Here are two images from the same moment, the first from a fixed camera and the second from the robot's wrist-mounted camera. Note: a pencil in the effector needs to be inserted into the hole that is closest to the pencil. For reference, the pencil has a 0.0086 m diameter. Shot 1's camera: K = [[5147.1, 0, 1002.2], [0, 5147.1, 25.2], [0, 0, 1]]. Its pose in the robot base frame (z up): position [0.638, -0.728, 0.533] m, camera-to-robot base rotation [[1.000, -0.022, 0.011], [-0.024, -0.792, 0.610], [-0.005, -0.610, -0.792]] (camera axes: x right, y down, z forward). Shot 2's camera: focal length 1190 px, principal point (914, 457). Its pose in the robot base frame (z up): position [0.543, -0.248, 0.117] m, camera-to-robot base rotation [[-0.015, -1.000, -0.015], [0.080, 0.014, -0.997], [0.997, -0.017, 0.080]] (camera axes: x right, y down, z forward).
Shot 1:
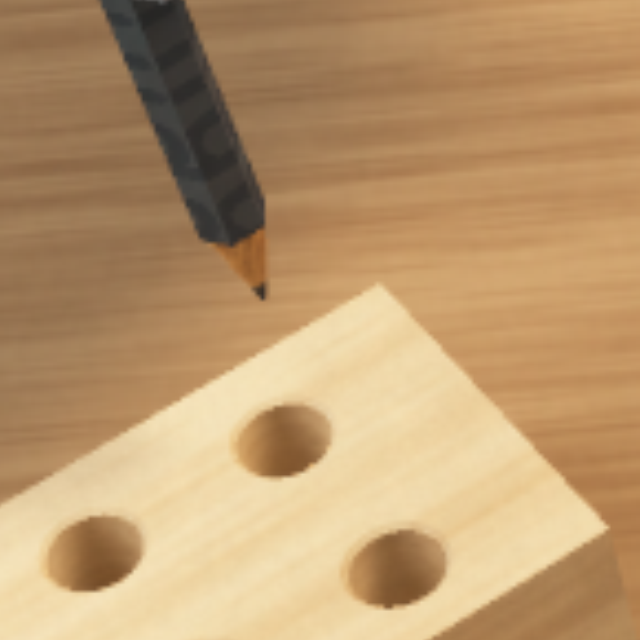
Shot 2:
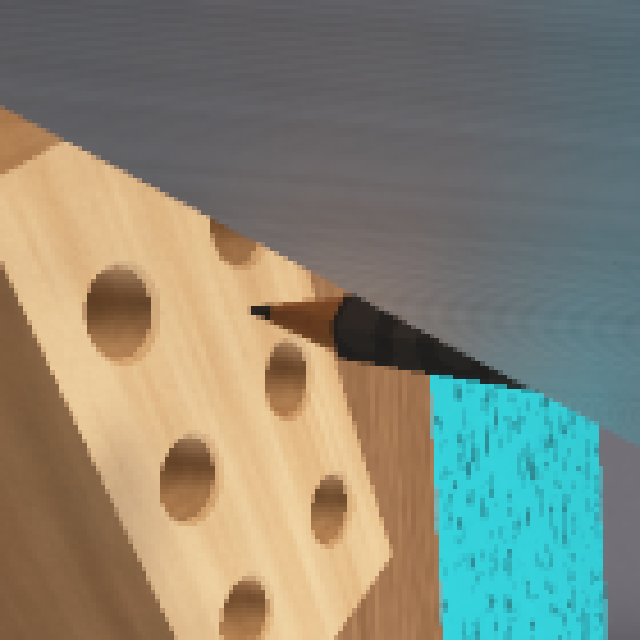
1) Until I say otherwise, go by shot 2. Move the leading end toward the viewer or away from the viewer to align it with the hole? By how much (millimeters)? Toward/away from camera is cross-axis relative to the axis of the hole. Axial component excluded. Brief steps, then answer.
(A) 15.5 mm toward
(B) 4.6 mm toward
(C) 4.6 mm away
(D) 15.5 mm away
Shot 2: leading end at (252, 310), hole at (124, 313)
Shot 1: leading end at (264, 296), hole at (283, 436)
Let g be the gap along the axis, d the offset away from shot 2's camera, and s the offset downward in shot 2
s ≈ -1.6 mm
In shot 2 it looks 12.3 mm out along the axis: 0.8 g + 0.6 d = 12.3
In shot 1 it looks 15.8 mm out along the axis: 0.68 g - 0.71 d + 0.18 s = 15.8
Solving: g = 18.8 mm, d = -4.6 mm
Answer: C
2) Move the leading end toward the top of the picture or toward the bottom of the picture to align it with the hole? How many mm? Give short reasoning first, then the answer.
Leading end at (252, 310), hole at (124, 313)
Gap along the axis ≈ 18.9 mm
Pushed straight in, it lands at (97, 297)
Its miss has a component of 13.4 px toward the top of the picture
Scale that way ≈ 8.38 px/mm
Offset = 13.4 / 8.38 = 1.6 mm
Answer: Down, 1.6 mm
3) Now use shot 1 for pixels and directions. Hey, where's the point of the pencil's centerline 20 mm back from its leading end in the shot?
(213, 173)
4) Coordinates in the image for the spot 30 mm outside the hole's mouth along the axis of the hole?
(228, 260)
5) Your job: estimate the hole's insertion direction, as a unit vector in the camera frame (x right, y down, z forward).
[0.11, 0.71, 0.70]
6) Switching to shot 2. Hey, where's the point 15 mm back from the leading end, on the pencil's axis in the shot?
(372, 330)
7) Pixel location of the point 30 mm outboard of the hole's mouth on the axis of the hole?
(363, 332)
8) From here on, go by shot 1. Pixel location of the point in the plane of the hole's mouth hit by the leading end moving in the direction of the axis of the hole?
(297, 406)
